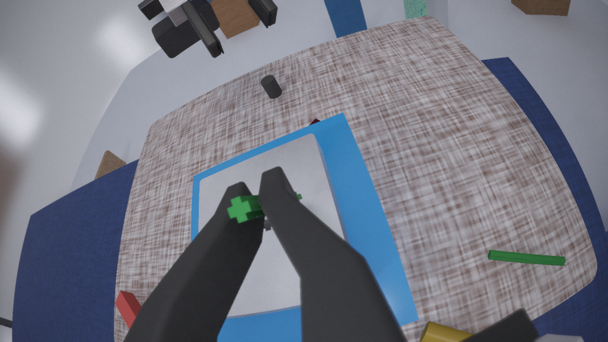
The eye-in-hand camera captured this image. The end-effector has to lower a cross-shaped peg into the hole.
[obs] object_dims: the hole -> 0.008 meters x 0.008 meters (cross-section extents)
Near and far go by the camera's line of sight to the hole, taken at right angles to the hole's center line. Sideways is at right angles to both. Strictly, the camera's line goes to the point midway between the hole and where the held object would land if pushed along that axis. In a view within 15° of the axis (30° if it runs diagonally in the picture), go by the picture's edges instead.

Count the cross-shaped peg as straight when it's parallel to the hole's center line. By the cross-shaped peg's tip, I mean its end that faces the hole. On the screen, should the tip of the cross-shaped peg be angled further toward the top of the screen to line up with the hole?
No

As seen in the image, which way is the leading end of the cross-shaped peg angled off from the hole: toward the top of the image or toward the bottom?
top

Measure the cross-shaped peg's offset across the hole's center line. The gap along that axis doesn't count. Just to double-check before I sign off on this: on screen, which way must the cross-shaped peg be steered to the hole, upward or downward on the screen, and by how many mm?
Downward, 23.2 mm

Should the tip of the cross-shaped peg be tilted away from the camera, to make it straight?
No

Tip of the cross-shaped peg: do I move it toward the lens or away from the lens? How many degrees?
Toward the lens, 24°

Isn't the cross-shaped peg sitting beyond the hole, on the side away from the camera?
No

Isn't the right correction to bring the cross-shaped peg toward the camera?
No
